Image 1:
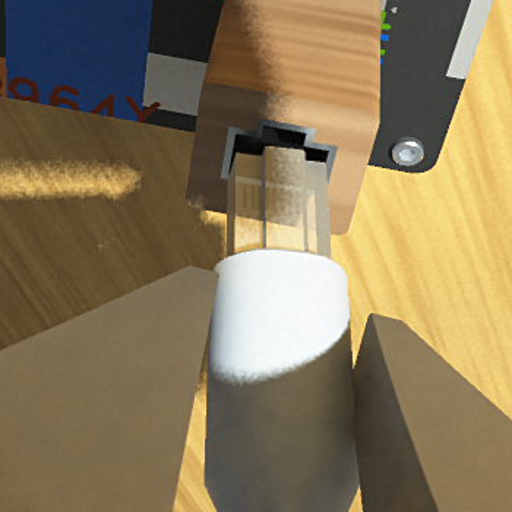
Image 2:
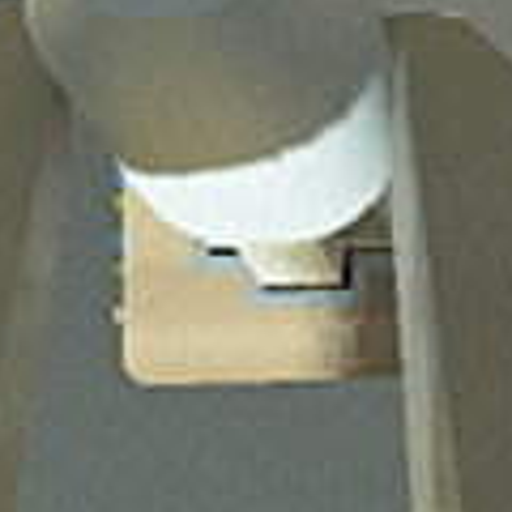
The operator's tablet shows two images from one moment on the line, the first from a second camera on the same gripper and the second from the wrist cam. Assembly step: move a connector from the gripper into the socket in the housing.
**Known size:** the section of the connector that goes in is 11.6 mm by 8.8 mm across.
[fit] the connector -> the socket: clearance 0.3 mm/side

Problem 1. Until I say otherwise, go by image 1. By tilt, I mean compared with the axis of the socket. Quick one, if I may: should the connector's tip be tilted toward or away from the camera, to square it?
Away
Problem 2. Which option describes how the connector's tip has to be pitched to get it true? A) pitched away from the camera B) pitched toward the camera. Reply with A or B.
A
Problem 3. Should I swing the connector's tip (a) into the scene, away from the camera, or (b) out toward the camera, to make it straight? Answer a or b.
a
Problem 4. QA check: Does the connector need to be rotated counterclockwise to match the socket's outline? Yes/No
Yes
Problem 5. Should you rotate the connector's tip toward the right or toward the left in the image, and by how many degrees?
Toward the right, 7°
